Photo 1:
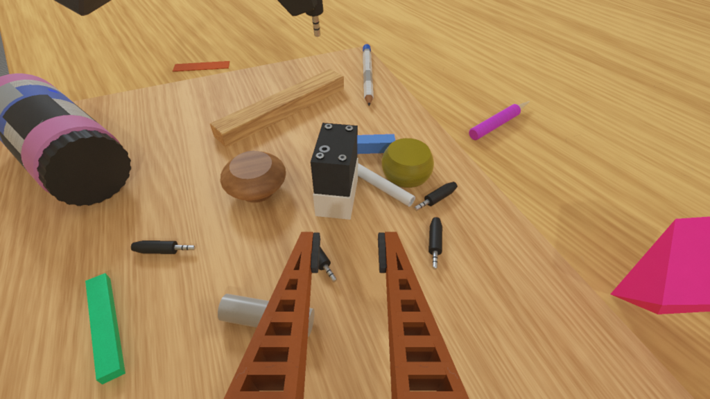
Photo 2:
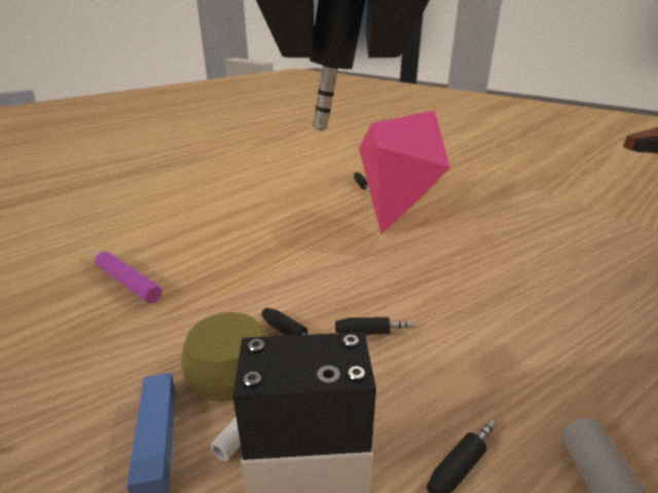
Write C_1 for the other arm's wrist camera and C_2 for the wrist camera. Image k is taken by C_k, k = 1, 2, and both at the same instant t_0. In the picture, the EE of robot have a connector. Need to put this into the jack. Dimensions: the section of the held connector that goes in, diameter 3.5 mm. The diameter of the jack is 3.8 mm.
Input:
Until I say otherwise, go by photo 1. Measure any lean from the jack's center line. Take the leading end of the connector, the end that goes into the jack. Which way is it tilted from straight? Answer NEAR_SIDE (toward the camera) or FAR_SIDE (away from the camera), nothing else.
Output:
FAR_SIDE
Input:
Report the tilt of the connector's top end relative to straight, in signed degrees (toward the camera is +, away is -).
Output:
+10°
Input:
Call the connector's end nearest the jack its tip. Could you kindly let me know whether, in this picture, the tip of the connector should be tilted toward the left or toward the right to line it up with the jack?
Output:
The tip should be tilted toward the left.
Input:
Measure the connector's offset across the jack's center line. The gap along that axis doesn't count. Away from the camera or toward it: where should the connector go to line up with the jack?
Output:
Toward it
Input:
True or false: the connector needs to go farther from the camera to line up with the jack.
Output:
False
